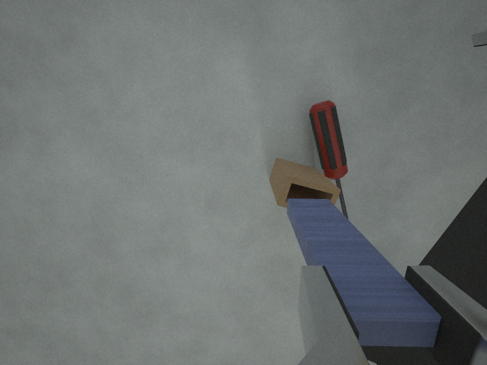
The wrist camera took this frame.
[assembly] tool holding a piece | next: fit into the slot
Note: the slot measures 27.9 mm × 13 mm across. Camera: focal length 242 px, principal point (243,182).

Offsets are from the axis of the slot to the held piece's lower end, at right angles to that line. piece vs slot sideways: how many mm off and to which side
3.5 mm, left
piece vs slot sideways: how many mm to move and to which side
3.5 mm, right
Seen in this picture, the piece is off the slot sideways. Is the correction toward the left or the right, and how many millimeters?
Toward the right, 3.5 mm
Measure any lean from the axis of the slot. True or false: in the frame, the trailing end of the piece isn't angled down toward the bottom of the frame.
True
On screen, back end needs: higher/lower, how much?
Lower, 2°
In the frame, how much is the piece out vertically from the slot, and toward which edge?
1.4 mm, toward the bottom edge
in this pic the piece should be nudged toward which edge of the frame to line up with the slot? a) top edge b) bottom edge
a
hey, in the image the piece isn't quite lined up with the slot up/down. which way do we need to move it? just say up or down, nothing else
up
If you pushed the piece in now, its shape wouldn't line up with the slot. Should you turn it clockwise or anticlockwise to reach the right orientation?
Turn it clockwise.
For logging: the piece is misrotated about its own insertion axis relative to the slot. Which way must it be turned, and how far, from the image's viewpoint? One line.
clockwise 15 degrees
